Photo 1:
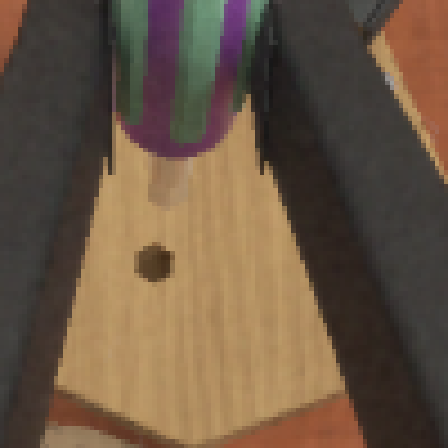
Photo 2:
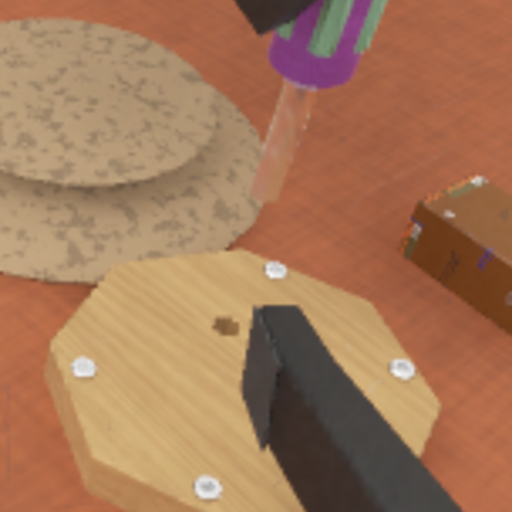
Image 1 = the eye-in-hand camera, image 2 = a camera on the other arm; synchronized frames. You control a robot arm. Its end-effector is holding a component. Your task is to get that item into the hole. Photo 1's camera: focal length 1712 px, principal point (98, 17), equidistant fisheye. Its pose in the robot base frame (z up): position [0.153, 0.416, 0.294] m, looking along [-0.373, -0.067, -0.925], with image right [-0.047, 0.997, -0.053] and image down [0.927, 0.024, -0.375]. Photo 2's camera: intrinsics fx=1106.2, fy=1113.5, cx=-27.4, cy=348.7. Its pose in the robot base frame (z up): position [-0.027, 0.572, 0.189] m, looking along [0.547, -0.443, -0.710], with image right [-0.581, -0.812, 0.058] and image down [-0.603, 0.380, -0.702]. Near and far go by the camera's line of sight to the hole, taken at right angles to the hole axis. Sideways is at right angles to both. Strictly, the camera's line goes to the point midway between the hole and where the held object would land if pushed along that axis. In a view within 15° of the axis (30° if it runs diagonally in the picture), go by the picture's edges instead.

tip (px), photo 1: (166, 190)
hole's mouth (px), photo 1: (153, 263)
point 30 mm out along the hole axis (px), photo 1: (149, 216)
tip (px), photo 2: (264, 194)
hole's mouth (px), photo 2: (226, 325)
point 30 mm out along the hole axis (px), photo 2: (257, 225)
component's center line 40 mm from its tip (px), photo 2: (322, 27)
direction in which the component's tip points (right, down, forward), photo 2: [-0.06, 0.63, 0.77]
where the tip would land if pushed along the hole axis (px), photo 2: (221, 333)
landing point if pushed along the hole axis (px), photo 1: (170, 256)

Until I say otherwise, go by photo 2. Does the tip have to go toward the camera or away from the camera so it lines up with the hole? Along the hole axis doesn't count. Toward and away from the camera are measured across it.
away

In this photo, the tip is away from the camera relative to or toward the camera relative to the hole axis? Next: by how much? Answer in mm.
toward, 3.0 mm

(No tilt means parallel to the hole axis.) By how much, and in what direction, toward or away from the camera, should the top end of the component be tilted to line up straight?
5° away from the camera

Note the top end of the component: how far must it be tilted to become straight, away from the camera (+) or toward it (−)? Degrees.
5°

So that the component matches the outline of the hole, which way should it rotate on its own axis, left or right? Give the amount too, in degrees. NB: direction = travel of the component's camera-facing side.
Hard to tell from this view: probably between 6 degrees left and 21 degrees right. A closer look or another angle would help.

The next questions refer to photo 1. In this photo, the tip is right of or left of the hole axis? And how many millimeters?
right, 2.8 mm
